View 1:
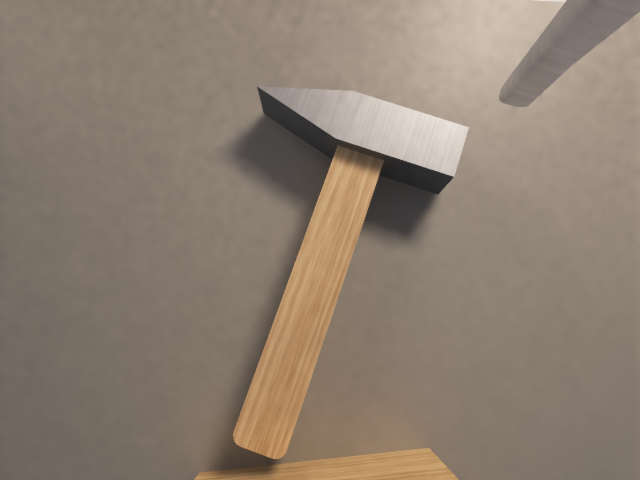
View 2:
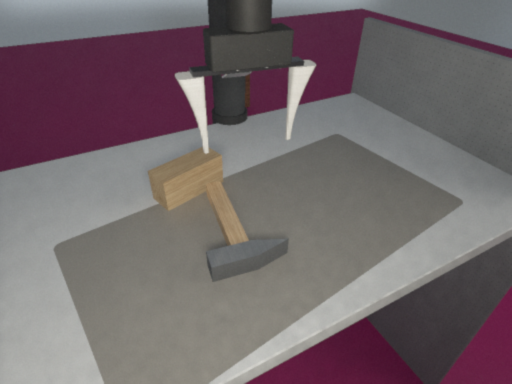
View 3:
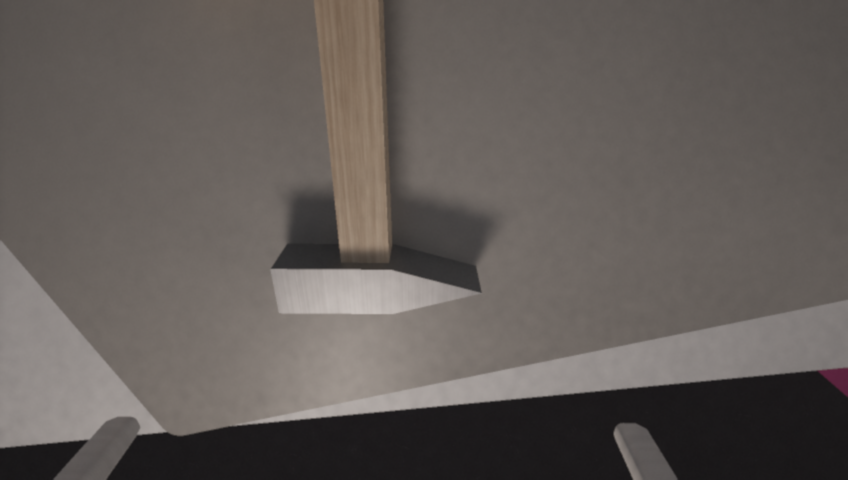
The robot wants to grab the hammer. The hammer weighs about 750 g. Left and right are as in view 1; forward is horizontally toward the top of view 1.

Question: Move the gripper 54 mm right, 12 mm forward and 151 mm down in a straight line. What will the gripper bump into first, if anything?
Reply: Nothing
